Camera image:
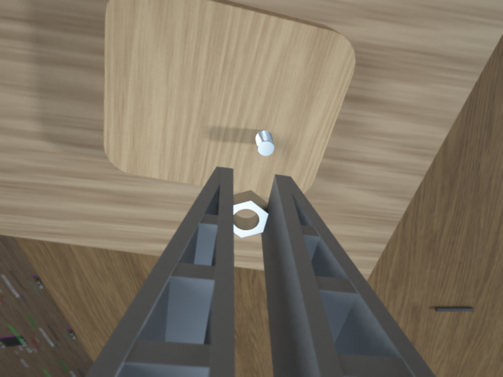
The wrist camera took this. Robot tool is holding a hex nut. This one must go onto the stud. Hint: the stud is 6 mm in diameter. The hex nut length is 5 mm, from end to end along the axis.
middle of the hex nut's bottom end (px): (246, 207)
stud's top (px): (265, 148)
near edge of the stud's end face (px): (265, 140)
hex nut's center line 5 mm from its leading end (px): (245, 219)
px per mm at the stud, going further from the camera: 2.7
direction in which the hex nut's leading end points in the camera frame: [0.00, -0.52, 0.85]
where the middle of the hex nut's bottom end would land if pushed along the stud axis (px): (243, 146)
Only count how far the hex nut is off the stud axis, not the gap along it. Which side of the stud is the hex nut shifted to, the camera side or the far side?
The camera side, 1.9 mm.
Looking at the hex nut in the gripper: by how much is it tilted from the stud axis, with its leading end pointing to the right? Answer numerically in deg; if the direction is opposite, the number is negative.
2.1
